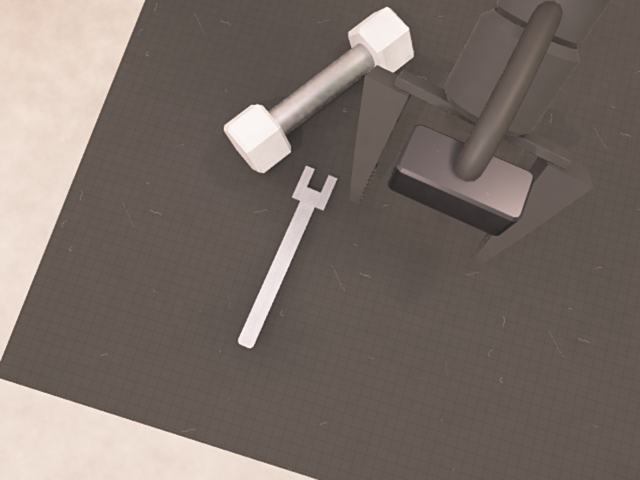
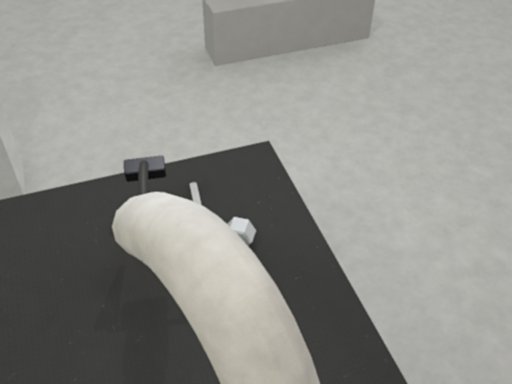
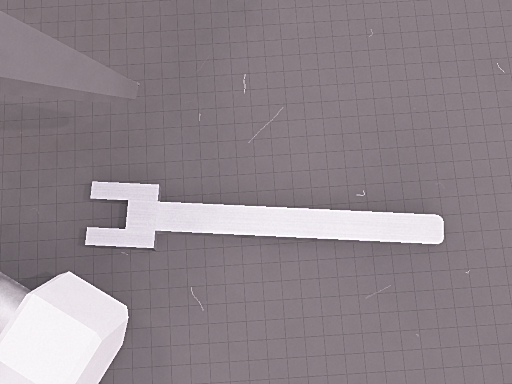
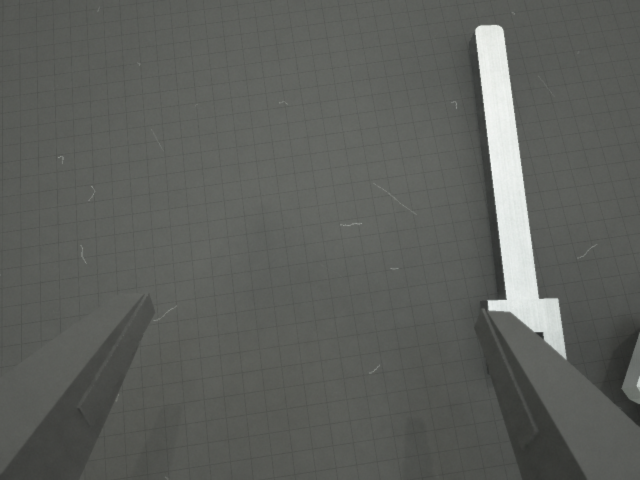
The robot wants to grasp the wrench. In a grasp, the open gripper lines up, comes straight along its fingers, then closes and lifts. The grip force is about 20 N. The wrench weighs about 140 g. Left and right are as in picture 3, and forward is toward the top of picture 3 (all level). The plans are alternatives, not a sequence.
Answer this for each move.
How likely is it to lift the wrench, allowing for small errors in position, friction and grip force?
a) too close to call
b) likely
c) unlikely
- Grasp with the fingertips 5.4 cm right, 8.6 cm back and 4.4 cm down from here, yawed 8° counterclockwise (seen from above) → c
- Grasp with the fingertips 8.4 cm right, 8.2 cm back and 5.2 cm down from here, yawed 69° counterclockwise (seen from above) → c
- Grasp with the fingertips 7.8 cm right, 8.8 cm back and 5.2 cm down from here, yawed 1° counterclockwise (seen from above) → b
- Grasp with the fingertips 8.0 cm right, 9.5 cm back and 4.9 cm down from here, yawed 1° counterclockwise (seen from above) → a
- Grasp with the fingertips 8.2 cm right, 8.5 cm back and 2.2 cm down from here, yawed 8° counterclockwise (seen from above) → c
